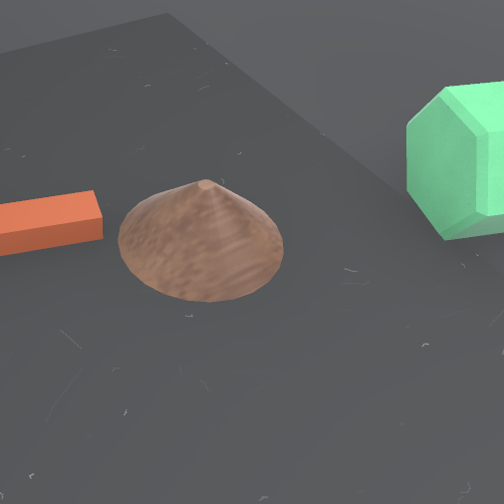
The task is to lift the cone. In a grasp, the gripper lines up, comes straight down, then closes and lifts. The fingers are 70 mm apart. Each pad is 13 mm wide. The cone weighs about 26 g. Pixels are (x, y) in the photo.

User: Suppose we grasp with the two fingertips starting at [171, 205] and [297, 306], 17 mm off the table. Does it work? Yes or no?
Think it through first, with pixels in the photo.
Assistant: Way in: a finger hits the cone at [183, 187].
Answer: No
